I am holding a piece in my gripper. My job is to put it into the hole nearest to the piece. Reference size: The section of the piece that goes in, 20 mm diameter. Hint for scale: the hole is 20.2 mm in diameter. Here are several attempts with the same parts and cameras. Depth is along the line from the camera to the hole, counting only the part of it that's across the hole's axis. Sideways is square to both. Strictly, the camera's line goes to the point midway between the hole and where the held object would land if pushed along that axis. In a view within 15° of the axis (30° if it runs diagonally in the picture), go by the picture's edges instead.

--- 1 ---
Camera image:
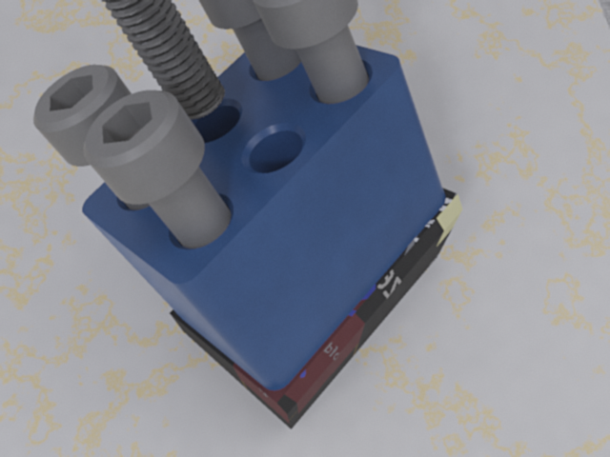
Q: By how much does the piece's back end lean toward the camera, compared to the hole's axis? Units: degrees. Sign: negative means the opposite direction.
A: 0
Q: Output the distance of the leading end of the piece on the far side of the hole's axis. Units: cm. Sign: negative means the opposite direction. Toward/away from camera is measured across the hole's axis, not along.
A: 0.00
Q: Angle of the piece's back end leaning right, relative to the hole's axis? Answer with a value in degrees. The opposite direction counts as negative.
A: 0
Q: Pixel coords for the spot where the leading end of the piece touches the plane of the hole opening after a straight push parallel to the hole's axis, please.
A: (213, 120)
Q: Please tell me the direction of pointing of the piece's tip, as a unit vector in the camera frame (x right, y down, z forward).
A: [0.36, 0.61, 0.71]

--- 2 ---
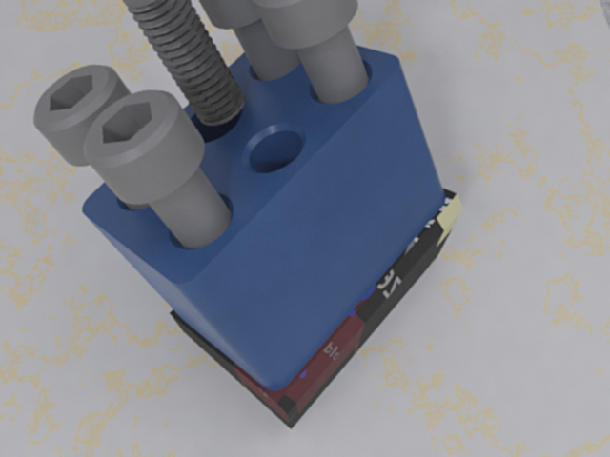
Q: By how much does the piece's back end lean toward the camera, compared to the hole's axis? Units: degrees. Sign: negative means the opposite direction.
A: 0
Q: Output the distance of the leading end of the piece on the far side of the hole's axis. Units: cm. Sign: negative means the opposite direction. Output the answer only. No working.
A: 0.33
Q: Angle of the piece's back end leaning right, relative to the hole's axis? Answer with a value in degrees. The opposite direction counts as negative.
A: 0
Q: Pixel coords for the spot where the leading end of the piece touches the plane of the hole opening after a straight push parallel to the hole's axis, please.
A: (222, 109)
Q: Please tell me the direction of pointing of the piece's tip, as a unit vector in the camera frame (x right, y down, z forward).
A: [0.36, 0.61, 0.71]

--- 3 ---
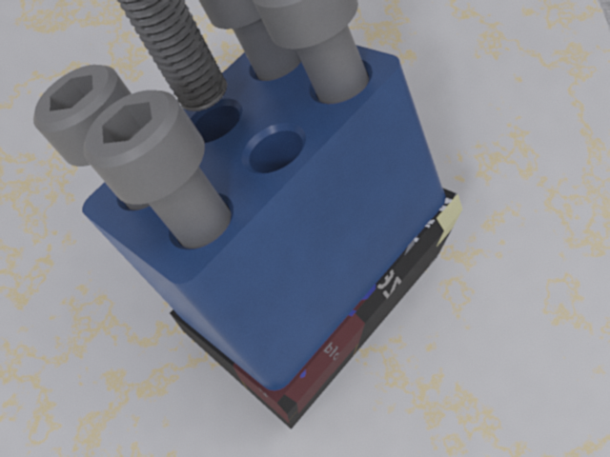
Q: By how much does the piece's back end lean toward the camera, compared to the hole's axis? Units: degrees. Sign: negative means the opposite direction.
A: 3
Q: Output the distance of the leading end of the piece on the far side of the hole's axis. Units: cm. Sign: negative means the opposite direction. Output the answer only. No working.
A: 0.52
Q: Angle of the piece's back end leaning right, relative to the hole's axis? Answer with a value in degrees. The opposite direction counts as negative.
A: 2
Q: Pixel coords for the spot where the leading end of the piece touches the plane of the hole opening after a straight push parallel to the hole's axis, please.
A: (214, 111)
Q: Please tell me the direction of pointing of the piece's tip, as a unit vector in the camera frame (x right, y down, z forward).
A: [0.31, 0.59, 0.74]

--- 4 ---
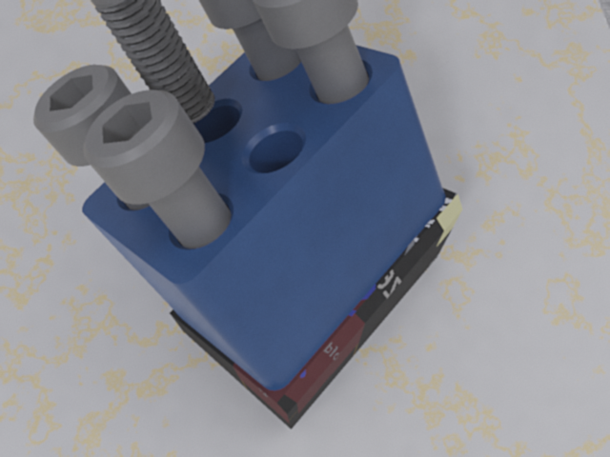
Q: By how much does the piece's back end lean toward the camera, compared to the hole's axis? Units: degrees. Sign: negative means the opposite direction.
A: 3
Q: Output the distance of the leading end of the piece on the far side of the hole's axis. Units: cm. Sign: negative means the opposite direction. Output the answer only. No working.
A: 0.56
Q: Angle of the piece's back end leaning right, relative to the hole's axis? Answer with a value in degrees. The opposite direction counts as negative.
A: 1
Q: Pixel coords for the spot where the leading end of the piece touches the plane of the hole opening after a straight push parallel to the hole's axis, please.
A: (199, 119)
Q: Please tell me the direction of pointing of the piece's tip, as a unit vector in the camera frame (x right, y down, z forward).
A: [0.32, 0.59, 0.74]

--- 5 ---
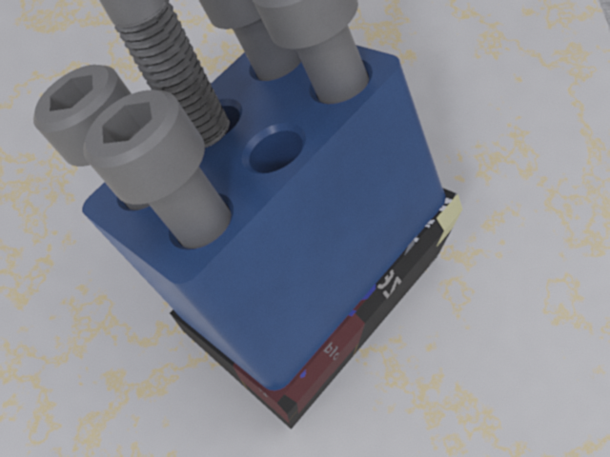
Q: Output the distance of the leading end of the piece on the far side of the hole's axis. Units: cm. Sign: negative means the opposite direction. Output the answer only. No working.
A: -0.48
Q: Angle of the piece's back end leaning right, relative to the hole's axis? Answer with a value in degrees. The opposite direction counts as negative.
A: 4
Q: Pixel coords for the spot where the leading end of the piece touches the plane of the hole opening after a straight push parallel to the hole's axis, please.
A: (206, 133)
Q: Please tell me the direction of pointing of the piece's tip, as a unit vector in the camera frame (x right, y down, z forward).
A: [0.29, 0.63, 0.72]

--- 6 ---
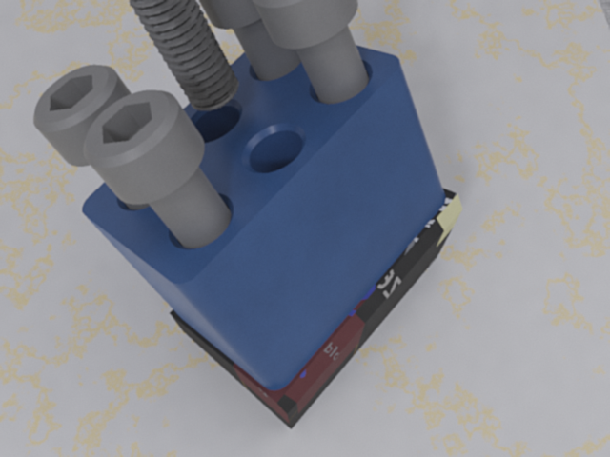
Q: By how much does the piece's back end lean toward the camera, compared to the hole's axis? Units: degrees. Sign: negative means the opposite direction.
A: 3
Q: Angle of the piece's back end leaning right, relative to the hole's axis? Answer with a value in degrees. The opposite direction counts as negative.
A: 2
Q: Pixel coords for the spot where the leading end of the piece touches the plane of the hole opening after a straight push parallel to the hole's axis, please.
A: (228, 114)
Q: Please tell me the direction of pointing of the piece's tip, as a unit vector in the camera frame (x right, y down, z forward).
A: [0.32, 0.59, 0.74]
